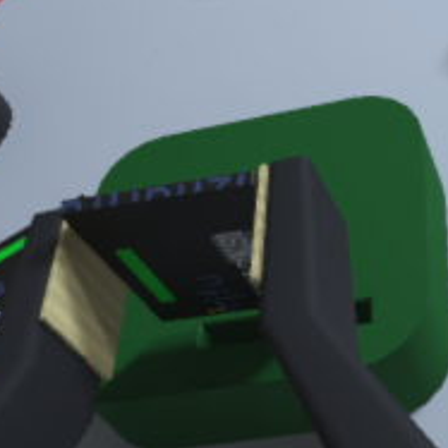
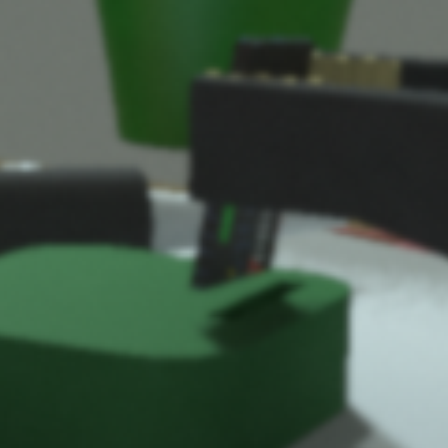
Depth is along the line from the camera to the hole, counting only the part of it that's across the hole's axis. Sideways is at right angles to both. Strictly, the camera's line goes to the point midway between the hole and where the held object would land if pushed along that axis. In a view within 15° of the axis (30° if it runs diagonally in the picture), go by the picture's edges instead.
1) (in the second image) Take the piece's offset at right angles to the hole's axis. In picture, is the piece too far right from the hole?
No
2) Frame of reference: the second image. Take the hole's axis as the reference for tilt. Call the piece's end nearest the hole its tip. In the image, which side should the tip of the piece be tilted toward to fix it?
Right
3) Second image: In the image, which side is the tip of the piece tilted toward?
Left
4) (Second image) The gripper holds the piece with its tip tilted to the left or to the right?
The tip is tilted to the left.
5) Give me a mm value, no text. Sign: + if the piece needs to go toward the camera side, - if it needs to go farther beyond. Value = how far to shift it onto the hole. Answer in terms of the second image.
-4
